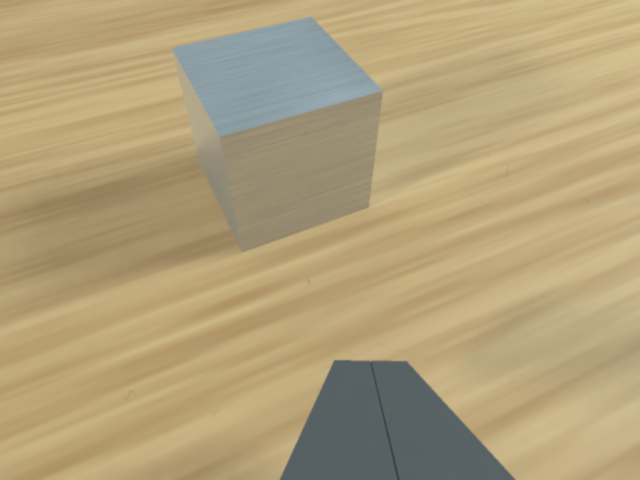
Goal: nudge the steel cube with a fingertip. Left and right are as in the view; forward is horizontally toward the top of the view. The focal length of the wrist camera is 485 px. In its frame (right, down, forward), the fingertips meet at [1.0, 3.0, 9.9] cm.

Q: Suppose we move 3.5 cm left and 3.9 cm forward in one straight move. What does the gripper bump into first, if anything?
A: Nothing

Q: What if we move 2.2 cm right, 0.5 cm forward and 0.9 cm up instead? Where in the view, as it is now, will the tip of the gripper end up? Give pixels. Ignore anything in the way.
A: [484, 341]
